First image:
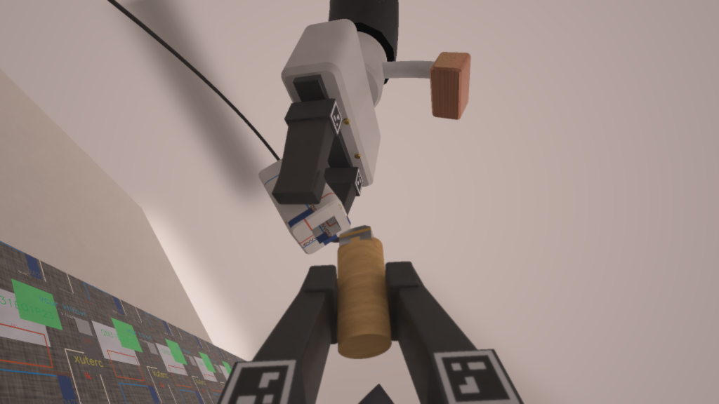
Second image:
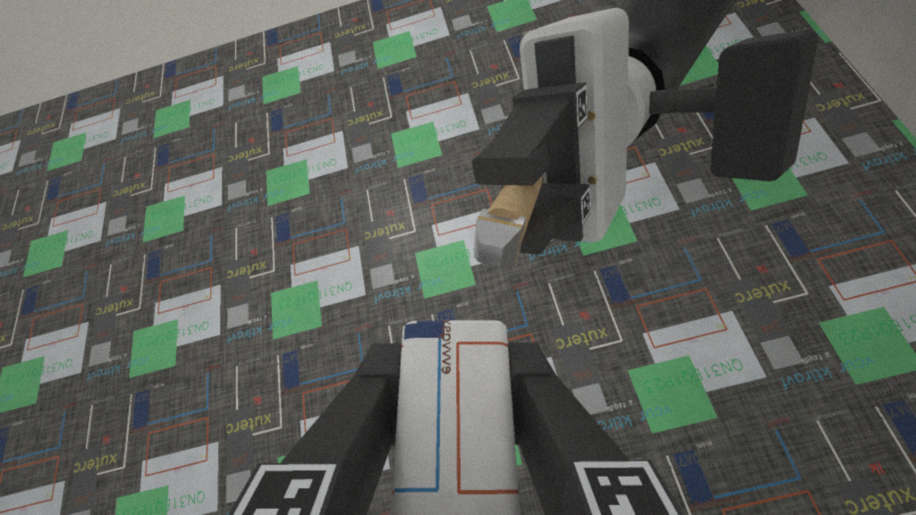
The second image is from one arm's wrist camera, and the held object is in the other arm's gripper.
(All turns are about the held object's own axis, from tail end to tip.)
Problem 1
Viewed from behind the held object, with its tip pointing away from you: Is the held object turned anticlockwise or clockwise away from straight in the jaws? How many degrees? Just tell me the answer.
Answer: anticlockwise, 15 deg
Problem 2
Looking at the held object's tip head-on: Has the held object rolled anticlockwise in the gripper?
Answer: no
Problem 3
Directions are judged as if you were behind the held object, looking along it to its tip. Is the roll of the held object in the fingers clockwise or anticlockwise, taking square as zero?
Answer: anticlockwise
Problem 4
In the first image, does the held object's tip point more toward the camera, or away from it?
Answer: away
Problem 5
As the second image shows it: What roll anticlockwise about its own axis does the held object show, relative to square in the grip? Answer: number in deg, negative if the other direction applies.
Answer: -15
